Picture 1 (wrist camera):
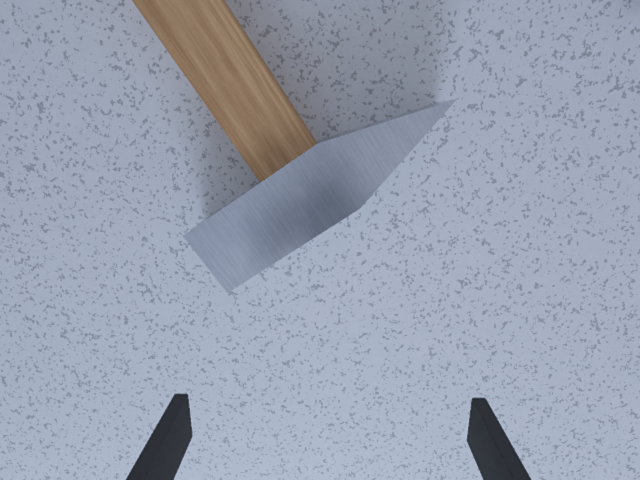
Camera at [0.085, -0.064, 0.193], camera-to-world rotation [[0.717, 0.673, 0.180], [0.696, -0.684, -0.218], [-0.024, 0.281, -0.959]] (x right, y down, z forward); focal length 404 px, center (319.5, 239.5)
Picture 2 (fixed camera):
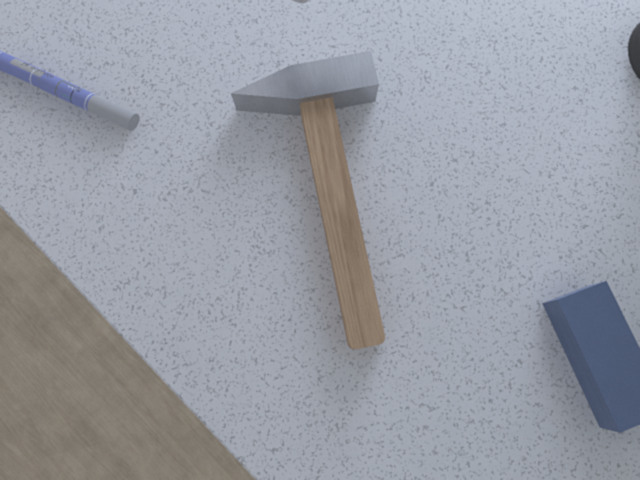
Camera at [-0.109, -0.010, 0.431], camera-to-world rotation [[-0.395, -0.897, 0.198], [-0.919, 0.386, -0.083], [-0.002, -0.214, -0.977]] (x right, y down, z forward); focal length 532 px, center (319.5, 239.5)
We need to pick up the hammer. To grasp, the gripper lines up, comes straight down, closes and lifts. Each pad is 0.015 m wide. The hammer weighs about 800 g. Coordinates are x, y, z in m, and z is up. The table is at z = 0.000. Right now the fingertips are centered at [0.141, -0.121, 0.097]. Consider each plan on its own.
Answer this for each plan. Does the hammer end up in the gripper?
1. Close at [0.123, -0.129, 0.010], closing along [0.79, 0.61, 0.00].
No
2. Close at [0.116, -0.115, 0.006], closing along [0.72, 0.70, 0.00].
No
